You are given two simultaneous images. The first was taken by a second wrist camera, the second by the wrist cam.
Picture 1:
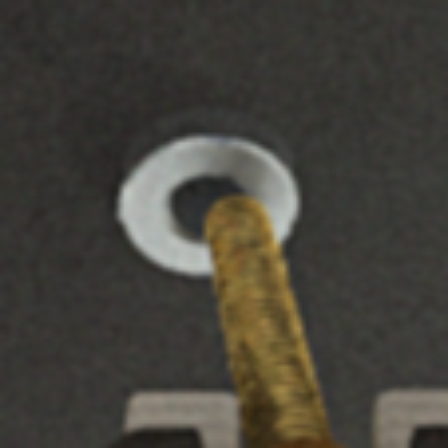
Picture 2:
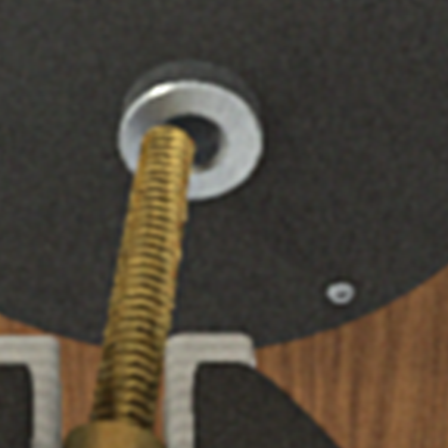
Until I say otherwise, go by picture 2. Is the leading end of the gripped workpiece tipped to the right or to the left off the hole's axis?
right

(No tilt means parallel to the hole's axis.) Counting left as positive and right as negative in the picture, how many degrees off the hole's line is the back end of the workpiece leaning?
5°

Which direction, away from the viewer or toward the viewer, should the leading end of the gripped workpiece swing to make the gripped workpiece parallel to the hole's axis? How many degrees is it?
away, 10°

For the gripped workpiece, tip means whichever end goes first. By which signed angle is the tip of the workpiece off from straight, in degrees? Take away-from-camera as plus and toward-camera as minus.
-10°

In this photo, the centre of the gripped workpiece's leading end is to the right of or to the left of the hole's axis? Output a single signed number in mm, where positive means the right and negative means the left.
-3.3

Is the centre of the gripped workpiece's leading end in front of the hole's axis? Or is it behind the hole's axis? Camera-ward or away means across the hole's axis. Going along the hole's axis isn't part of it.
in front
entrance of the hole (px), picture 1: [209, 210]
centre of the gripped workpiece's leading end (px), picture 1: [237, 222]
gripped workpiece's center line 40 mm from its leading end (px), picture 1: [286, 430]
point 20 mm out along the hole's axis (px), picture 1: [213, 327]
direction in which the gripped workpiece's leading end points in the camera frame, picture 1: [-0.17, -0.36, 0.92]
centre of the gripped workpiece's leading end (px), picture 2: [167, 143]
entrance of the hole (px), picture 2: [190, 144]
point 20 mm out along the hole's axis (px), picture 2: [188, 231]
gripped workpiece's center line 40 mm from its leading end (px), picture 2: [128, 380]
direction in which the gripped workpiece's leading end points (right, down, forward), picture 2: [0.15, -0.64, 0.75]
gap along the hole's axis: 1.5 mm
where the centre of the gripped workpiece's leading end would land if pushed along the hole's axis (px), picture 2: [168, 137]
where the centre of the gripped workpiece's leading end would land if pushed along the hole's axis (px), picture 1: [237, 214]

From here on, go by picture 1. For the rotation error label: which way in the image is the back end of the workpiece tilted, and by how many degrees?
Right, 5°

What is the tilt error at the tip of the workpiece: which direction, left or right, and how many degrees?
Left, 5°

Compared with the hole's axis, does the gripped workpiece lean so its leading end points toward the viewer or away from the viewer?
away
